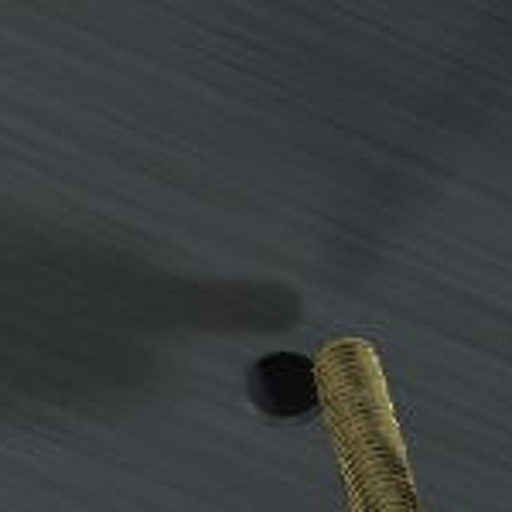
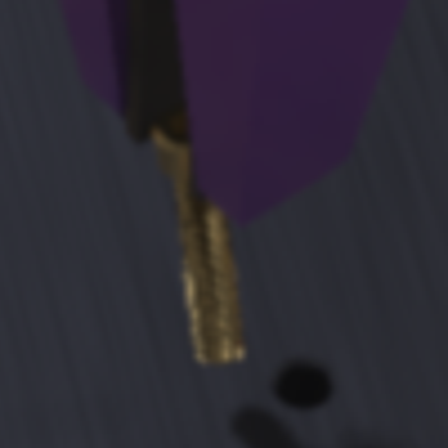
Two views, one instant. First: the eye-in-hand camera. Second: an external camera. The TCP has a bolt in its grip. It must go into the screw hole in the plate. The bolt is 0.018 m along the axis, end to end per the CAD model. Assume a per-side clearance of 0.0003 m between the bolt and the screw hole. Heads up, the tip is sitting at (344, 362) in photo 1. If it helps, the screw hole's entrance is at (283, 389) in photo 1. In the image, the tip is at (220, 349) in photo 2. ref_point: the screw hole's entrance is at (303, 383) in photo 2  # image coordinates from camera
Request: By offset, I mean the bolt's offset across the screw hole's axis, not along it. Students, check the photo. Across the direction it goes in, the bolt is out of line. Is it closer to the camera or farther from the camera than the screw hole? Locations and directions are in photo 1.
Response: Closer

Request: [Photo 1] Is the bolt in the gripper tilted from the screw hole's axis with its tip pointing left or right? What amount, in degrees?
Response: 10.9° left

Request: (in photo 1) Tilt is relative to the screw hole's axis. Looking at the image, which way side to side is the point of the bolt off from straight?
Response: Left
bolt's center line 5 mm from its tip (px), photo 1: (364, 432)
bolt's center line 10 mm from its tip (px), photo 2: (204, 226)
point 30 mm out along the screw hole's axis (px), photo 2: (316, 58)
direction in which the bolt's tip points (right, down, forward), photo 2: [0.09, 0.72, 0.69]
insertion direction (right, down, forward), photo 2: [-0.03, 0.61, 0.79]
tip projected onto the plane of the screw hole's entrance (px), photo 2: (219, 388)
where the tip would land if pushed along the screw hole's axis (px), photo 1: (346, 311)

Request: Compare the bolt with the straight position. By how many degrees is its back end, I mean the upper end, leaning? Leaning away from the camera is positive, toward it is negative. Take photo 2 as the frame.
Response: +8.7°

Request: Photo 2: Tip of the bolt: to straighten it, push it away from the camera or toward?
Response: Away
